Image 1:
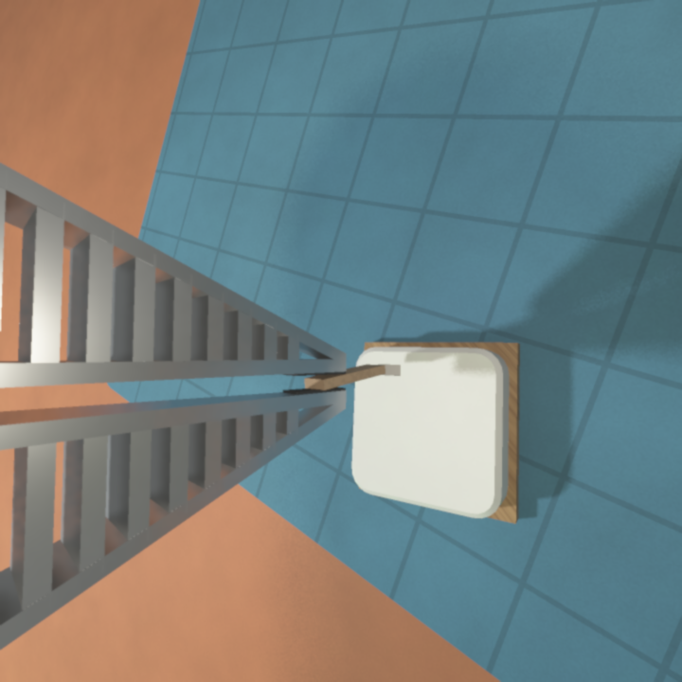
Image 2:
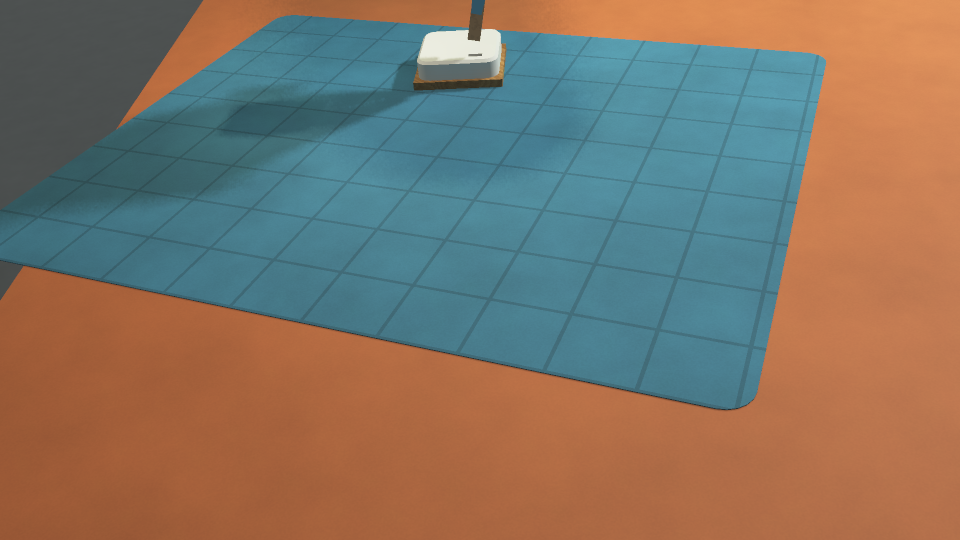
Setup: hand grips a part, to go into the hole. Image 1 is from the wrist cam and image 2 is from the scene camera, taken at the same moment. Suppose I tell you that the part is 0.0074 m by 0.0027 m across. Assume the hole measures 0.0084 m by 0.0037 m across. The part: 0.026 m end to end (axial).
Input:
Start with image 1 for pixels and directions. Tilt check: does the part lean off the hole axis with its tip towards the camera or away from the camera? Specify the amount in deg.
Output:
Towards, 11°
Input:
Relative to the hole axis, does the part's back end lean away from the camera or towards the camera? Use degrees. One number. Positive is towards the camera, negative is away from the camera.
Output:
-11
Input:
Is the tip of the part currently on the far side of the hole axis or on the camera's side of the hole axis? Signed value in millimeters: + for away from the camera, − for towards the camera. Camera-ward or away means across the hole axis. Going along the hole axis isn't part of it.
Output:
0.0
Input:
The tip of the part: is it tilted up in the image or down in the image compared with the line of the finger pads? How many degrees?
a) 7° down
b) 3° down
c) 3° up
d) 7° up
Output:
d
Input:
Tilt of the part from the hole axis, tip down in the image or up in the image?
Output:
Up
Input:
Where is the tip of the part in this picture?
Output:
[375, 368]
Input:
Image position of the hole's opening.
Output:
[388, 369]
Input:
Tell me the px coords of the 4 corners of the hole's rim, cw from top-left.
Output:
[377, 364], [400, 364], [400, 376], [377, 374]
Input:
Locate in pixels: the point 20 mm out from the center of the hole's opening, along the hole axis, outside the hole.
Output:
[359, 368]
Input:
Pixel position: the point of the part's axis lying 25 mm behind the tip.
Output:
[317, 383]
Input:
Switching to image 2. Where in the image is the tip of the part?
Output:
[473, 40]
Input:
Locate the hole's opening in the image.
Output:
[475, 55]
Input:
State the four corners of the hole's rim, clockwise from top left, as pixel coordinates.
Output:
[468, 54], [482, 53], [481, 56], [467, 56]
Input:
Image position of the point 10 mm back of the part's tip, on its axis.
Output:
[475, 22]
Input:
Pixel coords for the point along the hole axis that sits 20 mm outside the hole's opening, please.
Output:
[472, 22]
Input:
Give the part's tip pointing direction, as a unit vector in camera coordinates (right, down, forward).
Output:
[-0.13, 0.88, 0.45]
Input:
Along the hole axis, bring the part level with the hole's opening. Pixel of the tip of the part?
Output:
[475, 55]
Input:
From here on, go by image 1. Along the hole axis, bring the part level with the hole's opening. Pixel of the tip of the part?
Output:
[388, 369]
